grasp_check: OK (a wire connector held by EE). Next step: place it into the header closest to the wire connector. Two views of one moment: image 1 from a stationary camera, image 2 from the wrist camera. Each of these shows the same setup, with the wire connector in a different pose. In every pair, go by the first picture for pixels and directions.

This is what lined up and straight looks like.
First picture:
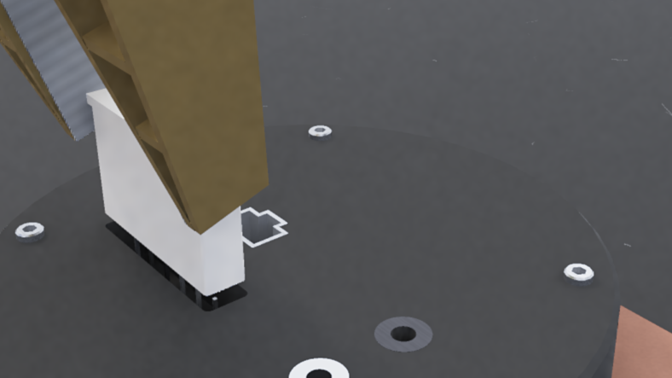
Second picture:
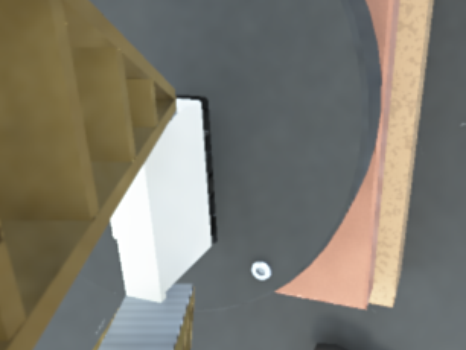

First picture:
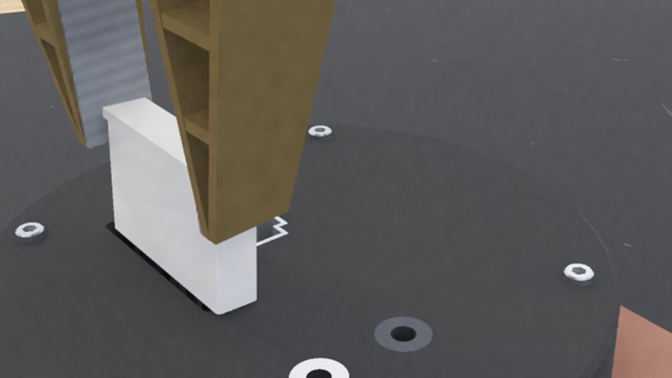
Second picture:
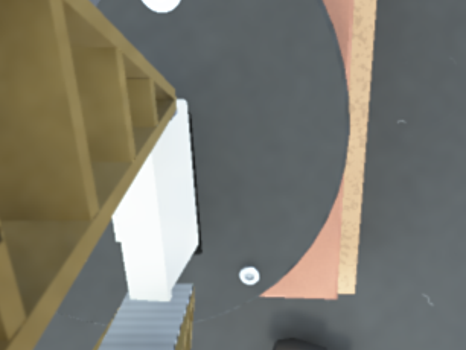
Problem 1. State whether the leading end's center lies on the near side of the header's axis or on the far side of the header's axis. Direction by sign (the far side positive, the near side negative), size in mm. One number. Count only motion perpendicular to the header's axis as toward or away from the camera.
-3

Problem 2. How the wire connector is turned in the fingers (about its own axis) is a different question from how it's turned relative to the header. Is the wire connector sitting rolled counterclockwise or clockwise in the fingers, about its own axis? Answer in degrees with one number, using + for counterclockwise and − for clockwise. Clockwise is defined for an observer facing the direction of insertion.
0.0

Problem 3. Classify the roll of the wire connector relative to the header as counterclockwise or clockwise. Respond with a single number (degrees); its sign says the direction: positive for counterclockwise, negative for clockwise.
0.0

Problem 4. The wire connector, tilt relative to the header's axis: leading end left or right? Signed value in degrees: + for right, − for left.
-2.5

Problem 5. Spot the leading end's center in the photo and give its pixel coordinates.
(182, 262)

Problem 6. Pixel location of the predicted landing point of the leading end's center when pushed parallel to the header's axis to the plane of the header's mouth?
(182, 264)

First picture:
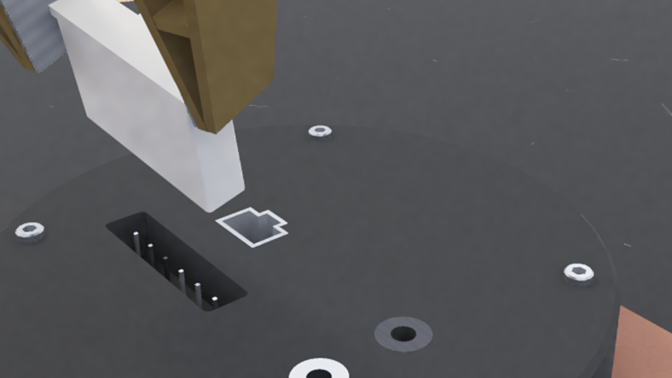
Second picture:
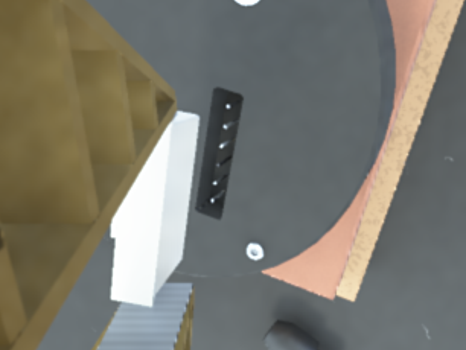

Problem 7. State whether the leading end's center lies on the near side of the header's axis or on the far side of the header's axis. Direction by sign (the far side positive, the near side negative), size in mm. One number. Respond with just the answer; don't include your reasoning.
3

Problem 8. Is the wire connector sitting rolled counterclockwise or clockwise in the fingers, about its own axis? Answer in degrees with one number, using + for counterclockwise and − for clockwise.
-9.6

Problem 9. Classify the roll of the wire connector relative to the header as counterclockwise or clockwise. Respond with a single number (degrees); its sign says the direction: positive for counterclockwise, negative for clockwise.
4.6

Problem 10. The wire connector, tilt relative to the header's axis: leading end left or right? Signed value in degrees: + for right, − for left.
6.5

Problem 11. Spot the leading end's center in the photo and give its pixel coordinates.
(162, 151)

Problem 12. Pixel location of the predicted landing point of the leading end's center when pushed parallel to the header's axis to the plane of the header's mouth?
(172, 248)

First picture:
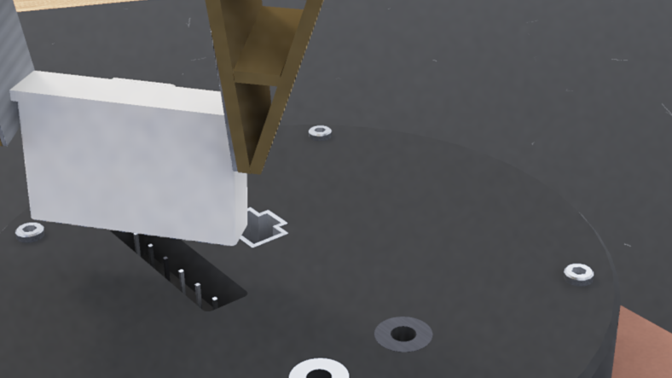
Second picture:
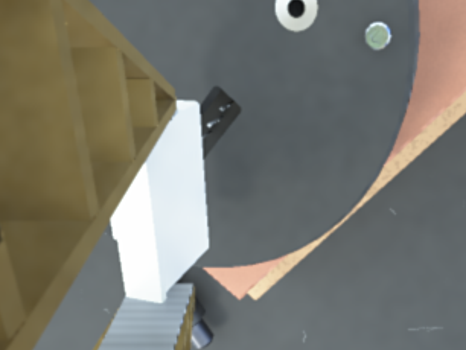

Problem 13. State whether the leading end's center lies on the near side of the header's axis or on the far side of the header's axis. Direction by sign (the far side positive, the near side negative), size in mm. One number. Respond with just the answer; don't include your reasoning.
-3

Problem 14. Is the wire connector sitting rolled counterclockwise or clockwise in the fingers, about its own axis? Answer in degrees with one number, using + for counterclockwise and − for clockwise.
0.0

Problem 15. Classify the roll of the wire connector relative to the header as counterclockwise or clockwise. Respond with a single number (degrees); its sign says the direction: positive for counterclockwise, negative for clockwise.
40.1

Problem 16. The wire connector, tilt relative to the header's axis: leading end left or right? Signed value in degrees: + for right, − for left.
-2.2

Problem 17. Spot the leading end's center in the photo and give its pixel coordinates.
(139, 221)

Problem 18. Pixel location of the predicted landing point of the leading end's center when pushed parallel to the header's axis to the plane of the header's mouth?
(145, 269)

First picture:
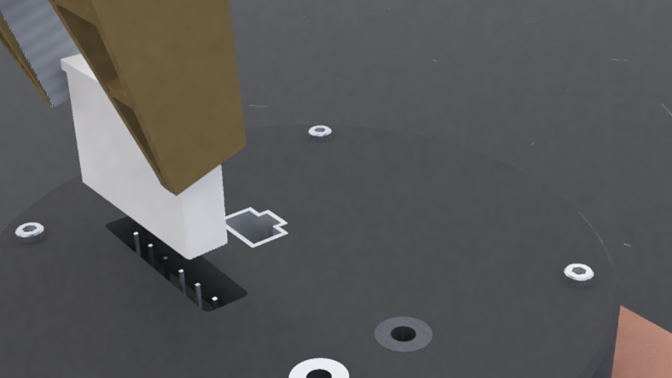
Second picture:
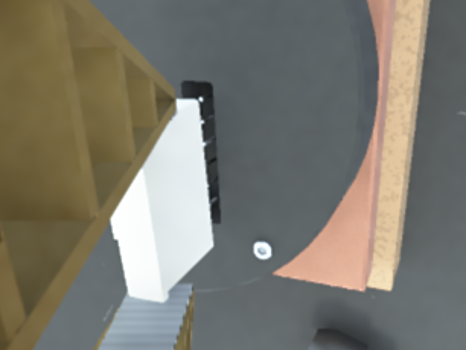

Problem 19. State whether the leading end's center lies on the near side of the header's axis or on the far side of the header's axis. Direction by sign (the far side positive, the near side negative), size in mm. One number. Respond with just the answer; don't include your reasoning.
1

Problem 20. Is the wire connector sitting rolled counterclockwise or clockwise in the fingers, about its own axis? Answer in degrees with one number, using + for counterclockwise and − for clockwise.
1.9

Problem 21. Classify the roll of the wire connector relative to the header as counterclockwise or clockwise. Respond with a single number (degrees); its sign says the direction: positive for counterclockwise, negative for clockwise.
1.9

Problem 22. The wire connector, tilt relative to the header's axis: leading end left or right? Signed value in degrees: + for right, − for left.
0.7

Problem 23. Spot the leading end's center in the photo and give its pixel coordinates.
(151, 211)

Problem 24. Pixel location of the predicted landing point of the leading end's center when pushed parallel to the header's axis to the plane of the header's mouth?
(156, 257)
